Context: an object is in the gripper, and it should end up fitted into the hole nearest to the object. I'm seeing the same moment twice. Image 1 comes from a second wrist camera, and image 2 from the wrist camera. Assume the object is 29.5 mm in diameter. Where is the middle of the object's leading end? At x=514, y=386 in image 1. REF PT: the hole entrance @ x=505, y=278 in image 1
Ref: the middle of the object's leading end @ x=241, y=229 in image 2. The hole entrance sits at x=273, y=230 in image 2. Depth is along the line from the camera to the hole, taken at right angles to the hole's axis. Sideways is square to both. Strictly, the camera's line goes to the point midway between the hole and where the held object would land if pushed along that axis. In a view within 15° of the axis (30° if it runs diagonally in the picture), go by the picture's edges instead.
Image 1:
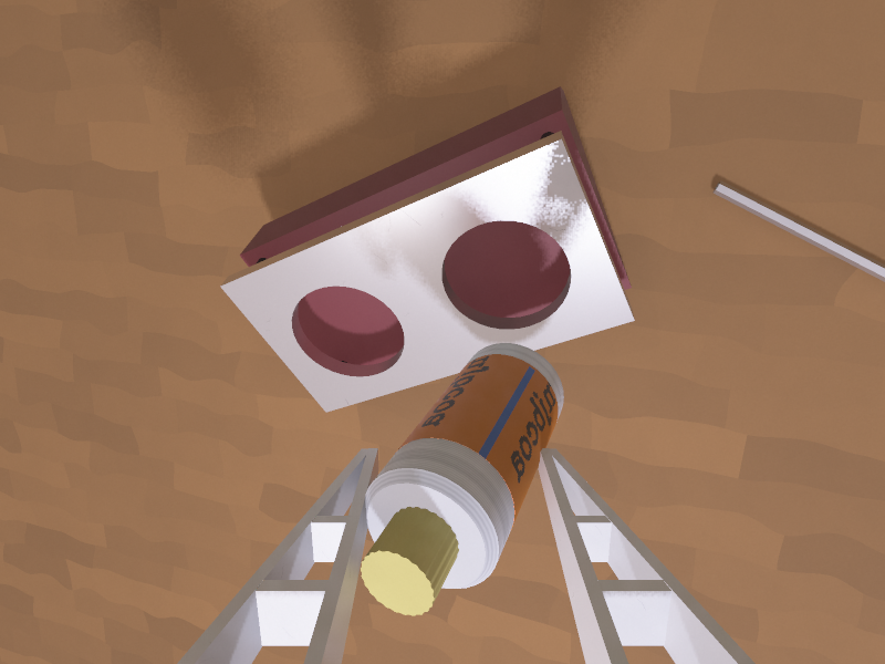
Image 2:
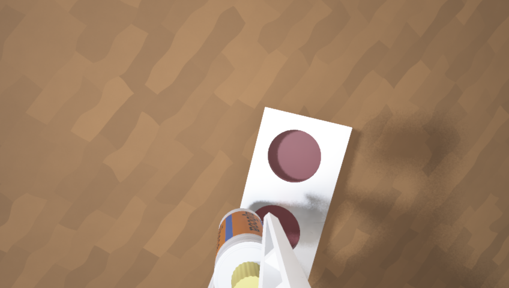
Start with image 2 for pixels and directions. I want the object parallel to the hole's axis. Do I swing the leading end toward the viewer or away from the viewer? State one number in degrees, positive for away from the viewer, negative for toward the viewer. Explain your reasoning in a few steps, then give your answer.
Leading end at x=241, y=229
50 mm back along its center line: x=246, y=264
If it were straight, that would be at x=211, y=269
The difference has a component of 20.0 px toward the viewer
At about 1.94 px/mm, that's 20.0 / 1.94 = 10.3 mm
Its back end leans asin(10.3 / 50) = 12° that way, so its leading end points away from the viewer
Final answer: -12
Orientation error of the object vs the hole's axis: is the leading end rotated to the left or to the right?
left
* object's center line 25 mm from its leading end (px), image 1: x=485, y=434
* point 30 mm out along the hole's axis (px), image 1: x=499, y=340
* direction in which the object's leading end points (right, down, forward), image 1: [0.38, -0.38, 0.85]
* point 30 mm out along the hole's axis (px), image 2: x=266, y=248
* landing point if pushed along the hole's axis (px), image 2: x=250, y=216
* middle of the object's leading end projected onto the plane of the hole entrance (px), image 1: x=517, y=330
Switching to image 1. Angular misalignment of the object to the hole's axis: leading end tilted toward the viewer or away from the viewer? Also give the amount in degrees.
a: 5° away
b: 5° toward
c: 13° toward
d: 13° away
d
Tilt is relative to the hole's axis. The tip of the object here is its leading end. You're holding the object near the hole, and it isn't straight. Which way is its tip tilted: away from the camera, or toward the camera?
away
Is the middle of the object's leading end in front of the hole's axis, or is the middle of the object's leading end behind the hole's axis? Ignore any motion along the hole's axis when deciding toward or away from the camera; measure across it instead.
behind
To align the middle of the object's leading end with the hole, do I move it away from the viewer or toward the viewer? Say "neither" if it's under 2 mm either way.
toward
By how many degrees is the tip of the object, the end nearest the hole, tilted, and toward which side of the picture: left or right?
15° to the right
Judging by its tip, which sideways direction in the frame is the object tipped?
Right
